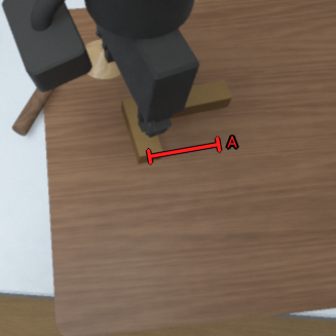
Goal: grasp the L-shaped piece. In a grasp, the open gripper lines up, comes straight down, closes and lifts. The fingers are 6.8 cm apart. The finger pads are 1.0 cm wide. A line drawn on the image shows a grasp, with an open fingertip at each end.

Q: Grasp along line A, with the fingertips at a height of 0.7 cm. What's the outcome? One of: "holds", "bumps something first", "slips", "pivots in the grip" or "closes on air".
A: bumps something first
